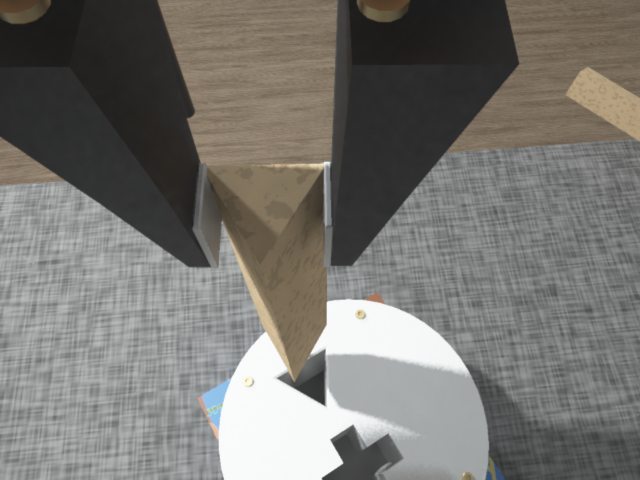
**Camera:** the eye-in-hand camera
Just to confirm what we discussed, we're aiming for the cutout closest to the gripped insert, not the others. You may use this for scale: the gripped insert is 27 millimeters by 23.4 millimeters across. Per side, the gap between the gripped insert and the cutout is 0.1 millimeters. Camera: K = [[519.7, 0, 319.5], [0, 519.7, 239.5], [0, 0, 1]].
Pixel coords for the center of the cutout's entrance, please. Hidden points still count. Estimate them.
(309, 377)
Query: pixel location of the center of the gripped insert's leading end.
(294, 344)
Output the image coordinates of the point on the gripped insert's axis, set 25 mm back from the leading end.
(290, 326)
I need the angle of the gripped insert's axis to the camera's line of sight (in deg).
15
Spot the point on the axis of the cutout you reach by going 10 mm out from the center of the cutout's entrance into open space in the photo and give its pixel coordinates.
(309, 373)
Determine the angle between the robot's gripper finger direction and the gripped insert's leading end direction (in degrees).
2
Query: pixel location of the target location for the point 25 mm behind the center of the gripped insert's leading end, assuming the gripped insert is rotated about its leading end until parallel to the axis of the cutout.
(292, 328)
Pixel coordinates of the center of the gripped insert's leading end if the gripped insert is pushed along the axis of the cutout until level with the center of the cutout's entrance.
(297, 360)
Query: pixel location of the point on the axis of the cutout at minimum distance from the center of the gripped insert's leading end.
(308, 362)
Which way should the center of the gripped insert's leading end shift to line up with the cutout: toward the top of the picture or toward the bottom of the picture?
Down
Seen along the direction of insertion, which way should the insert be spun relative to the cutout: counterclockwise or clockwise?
It should be spun counterclockwise.
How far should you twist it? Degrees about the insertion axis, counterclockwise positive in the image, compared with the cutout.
+30
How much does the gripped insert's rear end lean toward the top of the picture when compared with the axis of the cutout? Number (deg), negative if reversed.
1
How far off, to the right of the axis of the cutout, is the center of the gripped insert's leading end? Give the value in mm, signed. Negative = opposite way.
-5.9
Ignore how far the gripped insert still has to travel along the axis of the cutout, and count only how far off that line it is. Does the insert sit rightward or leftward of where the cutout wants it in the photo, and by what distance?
Leftward, 5.9 mm
